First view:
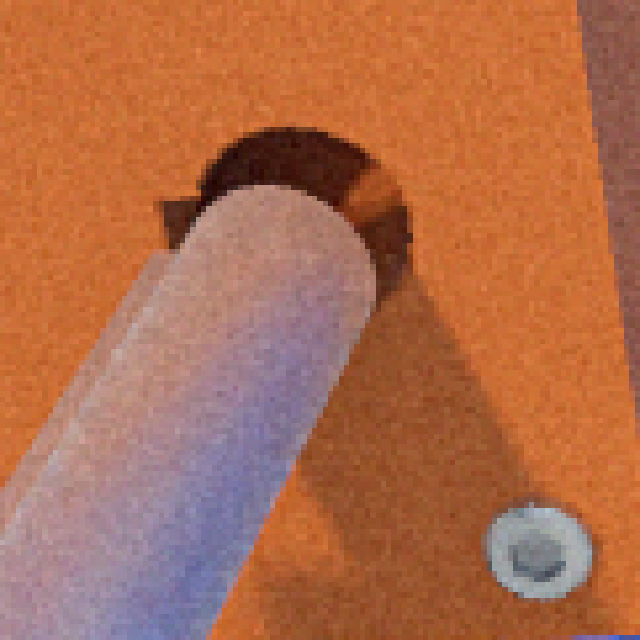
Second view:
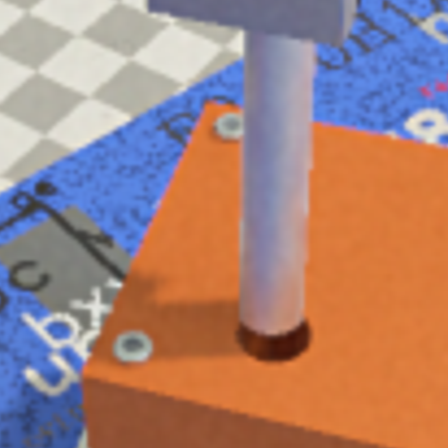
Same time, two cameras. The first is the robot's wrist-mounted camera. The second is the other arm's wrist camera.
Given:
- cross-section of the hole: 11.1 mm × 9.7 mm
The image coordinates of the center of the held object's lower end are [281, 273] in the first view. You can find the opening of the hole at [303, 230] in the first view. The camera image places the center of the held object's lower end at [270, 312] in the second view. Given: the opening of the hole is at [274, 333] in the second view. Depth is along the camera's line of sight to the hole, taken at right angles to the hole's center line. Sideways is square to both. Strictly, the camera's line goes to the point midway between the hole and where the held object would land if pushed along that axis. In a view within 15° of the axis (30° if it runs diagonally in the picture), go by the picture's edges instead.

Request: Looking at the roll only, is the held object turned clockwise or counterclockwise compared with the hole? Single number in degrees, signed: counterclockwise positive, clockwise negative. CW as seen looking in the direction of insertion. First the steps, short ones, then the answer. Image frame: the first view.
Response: Across its leading end, its midline runs from [173, 273] to [389, 273]
Matched to the hole, that would run from [173, 274] to [389, 272]
So it's rolled about 1° clockwise
Final answer: -1
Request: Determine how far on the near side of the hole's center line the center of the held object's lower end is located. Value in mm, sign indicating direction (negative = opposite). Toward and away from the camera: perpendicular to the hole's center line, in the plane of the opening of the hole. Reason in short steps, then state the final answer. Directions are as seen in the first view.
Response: The first view: leading end at [281, 273], hole at [303, 230]
The second view: leading end at [270, 312], hole at [274, 333]
Let g be the gap along the axis, d the offset away from the first view's camera, and s the offset to the right in the first view
s ≈ -0.4 mm
In the first view it looks 2.2 mm out along the axis: 0.42 g + 0.91 d = 2.2
In the second view it looks 2.8 mm out along the axis: 0.66 g + 0.49 d - 0.57 s = 2.8
Solving: g = 3.2 mm, d = 0.9 mm
Final answer: -0.9
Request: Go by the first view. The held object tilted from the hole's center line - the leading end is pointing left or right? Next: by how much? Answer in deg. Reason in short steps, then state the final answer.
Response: Leading end at [281, 273]
30 mm back along its center line: [102, 593]
If it were straight, that would be at [191, 588]
The difference has a component of 85.4 px left
At about 26.87 px/mm, that's 85.4 / 26.87 = 3.2 mm
Its back end leans asin(3.2 / 30) = 6° that way, so its leading end points right
Final answer: right, 6 degrees
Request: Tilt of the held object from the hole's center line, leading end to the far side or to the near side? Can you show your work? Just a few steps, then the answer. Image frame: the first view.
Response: Leading end at [281, 273]
30 mm back along its center line: [102, 593]
If it were straight, that would be at [191, 588]
The difference has a component of 32.9 px to the far side
At about 21.94 px/mm, that's 32.9 / 21.94 = 1.5 mm
Its back end leans asin(1.5 / 30) = 3° that way, so its leading end points to the near side
Final answer: near side
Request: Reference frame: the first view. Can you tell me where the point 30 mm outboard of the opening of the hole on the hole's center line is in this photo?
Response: [218, 533]
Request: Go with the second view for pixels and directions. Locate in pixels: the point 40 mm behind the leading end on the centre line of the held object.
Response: [279, 60]
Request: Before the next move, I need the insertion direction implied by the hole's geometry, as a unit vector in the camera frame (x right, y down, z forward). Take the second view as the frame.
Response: [0.05, 0.74, 0.67]
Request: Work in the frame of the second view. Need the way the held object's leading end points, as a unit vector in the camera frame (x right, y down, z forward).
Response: [0.02, 0.81, 0.58]
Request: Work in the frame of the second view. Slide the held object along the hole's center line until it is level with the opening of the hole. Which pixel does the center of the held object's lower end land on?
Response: [270, 328]
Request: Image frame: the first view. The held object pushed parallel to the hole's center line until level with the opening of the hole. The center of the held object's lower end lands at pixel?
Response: [289, 244]
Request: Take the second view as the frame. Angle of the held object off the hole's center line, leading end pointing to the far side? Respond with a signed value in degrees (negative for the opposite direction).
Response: -6
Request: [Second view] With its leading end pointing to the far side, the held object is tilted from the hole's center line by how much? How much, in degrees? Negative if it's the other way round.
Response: -6
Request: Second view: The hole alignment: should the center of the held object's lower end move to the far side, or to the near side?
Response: near side
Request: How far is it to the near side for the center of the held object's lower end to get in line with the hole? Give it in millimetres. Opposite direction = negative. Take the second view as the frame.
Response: 0.9
